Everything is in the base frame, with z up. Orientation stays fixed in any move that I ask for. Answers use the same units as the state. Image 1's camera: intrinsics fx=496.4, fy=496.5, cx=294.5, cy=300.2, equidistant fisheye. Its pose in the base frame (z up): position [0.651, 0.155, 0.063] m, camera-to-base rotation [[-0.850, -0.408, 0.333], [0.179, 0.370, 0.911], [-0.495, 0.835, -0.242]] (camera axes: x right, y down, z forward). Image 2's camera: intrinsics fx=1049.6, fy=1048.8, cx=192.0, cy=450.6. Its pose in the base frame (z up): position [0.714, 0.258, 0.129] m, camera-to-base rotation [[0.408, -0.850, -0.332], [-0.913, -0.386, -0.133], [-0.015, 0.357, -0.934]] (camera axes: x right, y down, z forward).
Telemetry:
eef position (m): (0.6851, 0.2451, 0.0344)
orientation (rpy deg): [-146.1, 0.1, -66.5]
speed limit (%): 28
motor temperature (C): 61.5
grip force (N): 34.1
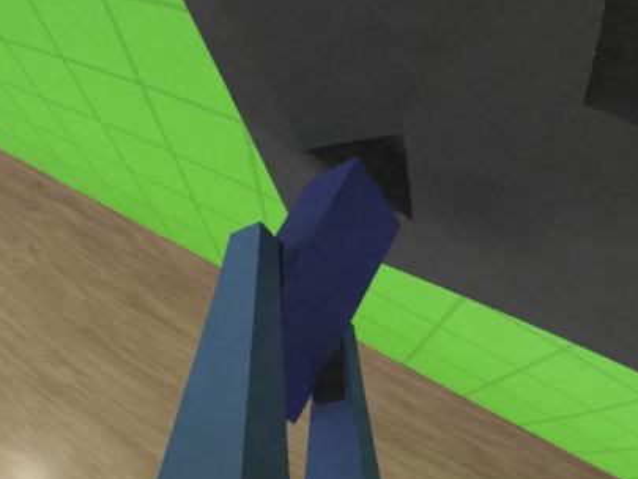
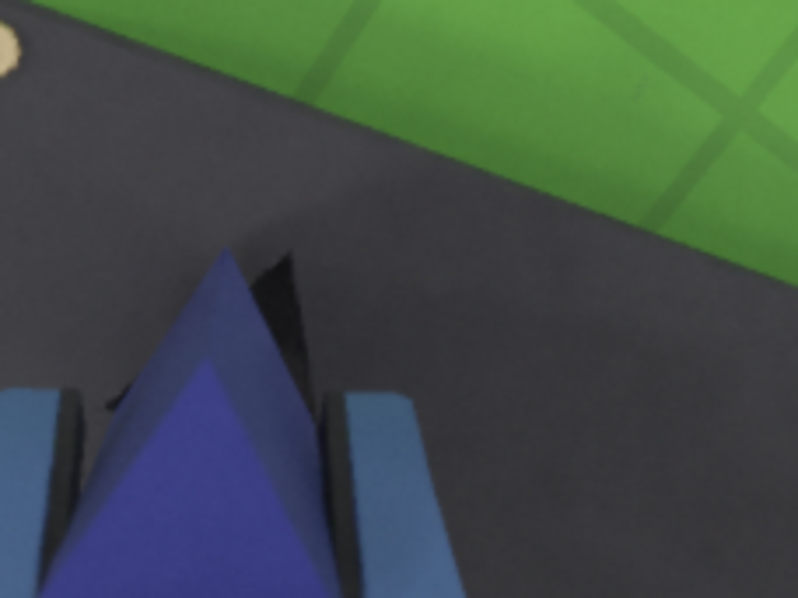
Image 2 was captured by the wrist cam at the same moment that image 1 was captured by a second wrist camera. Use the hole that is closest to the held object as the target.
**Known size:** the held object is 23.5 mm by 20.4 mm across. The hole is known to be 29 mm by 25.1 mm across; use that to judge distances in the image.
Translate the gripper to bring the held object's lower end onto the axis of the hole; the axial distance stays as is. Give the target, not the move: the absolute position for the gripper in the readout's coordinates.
(0.6826, 0.2413, 0.0344)
